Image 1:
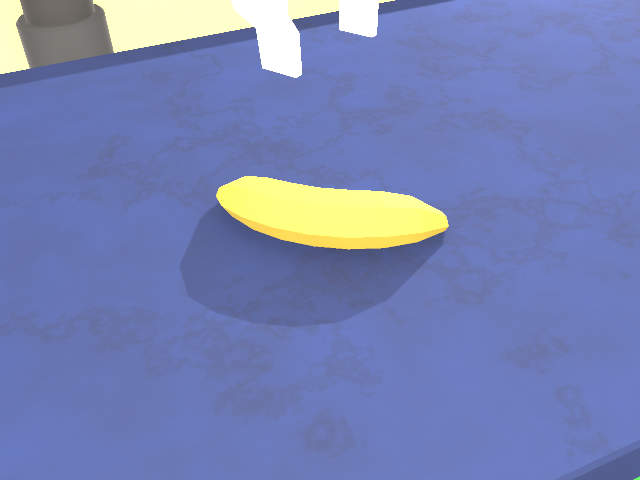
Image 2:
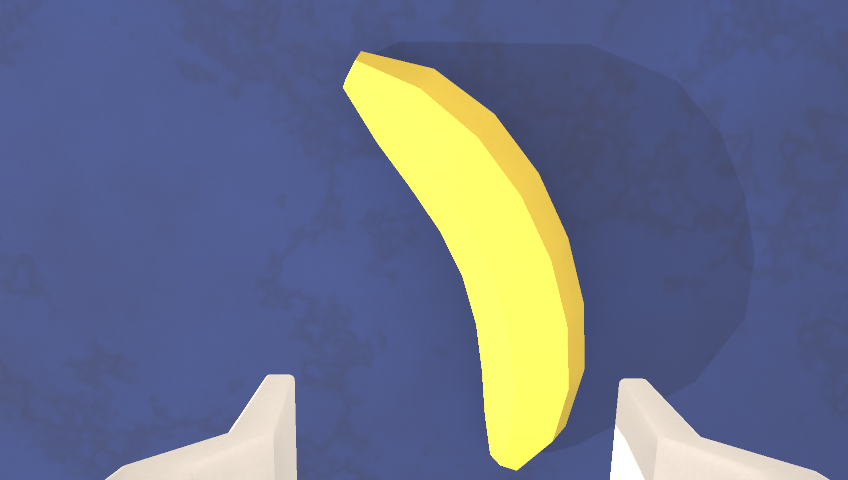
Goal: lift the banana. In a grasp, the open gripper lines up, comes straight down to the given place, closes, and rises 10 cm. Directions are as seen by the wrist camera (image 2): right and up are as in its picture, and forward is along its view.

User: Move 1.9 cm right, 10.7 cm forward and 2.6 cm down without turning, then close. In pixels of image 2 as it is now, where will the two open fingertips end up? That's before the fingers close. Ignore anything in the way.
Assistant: (408, 422) and (584, 424)

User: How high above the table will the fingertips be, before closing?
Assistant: 0.8 cm

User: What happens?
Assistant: It's held firmly, and lifts cleanly.
